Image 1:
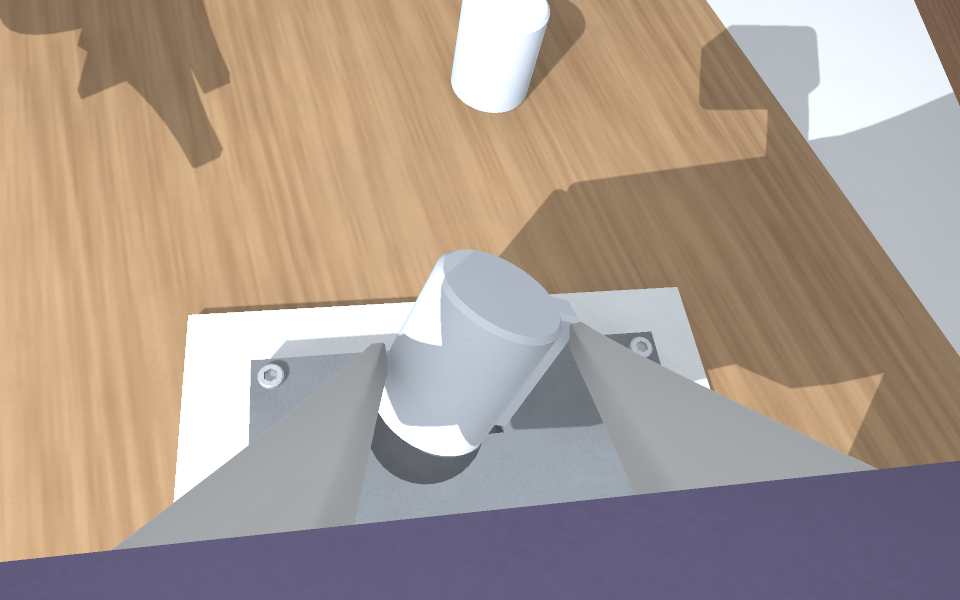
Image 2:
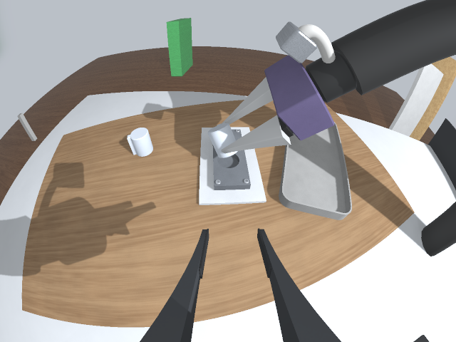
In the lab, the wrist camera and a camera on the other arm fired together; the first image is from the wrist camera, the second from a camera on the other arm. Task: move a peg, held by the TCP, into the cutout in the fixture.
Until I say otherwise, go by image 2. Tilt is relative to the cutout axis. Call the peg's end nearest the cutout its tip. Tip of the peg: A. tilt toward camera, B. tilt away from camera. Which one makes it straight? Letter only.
B
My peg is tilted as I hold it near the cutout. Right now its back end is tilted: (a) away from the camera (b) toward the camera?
a
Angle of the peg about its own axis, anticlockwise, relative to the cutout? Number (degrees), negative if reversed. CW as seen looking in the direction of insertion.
-1
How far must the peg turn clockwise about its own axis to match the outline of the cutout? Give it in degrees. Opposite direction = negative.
-1
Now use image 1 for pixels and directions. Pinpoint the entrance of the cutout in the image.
(426, 423)
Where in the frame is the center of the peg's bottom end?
(429, 407)
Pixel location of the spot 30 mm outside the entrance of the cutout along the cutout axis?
(436, 388)
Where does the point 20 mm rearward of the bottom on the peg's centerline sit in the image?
(464, 351)
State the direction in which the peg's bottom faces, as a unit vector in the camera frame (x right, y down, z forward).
[-0.45, 0.74, 0.50]
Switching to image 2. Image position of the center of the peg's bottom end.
(228, 152)
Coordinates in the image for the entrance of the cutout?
(228, 159)
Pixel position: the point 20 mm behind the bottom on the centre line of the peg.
(223, 140)
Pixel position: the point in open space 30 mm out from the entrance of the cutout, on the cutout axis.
(229, 144)
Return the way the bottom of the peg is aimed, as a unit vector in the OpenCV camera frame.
[0.37, 0.82, 0.43]
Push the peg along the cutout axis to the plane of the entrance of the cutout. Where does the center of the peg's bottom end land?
(228, 160)
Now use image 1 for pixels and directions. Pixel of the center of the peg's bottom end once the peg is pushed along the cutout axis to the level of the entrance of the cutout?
(424, 423)
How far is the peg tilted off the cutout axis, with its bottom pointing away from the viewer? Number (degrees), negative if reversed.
-31
